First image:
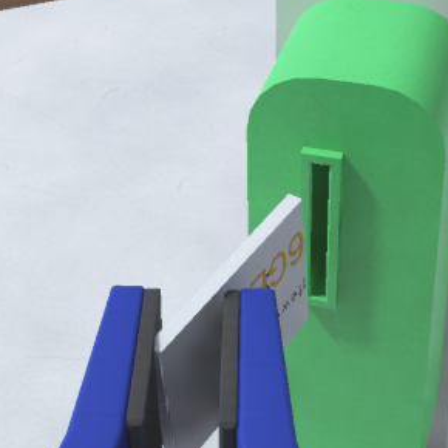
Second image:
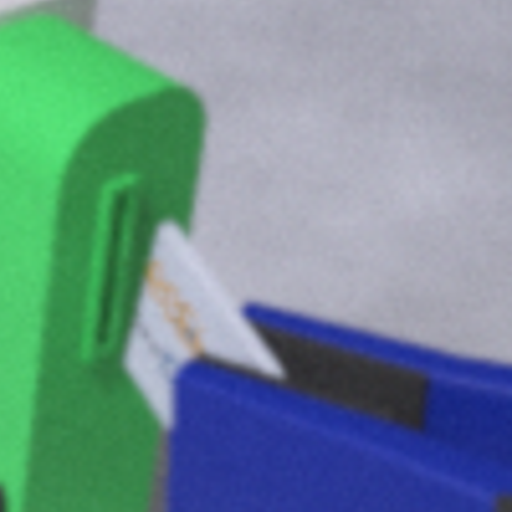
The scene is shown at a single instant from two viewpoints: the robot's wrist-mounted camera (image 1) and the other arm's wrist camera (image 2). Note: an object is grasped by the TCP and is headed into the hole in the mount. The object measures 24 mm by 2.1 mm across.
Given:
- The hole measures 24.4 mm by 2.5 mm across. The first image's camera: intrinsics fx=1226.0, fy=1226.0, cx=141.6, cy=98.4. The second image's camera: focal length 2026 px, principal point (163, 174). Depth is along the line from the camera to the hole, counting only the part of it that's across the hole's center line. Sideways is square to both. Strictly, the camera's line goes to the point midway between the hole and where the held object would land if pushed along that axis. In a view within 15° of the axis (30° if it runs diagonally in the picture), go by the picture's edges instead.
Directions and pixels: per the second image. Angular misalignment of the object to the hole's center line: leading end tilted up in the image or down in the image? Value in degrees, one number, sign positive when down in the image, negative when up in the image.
-17
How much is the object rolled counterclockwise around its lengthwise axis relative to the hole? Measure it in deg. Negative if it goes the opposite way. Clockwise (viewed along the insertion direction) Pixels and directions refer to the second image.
0
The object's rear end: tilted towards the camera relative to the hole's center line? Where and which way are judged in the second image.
yes
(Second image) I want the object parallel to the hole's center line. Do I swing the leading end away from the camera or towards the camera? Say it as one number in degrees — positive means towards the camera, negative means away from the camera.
10
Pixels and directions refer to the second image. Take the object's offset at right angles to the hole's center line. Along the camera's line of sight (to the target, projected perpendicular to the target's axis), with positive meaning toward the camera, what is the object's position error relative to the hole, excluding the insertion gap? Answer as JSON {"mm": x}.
{"mm": 1.4}
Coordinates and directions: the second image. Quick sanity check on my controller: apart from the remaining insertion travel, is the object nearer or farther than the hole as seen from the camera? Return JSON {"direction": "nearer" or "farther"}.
{"direction": "nearer"}
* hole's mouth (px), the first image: (318, 234)
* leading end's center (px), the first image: (299, 258)
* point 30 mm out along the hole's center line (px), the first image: (265, 374)
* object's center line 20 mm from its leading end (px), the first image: (217, 351)
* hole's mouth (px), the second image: (114, 272)
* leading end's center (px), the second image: (148, 293)
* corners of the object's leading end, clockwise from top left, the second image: (159, 223), (173, 221), (138, 360), (124, 362)
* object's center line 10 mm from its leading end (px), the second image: (181, 342)
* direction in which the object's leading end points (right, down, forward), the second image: [-0.44, -0.59, 0.68]
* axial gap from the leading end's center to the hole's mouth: 7.3 mm
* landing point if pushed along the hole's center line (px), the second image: (109, 269)
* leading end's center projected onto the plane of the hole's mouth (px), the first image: (311, 227)
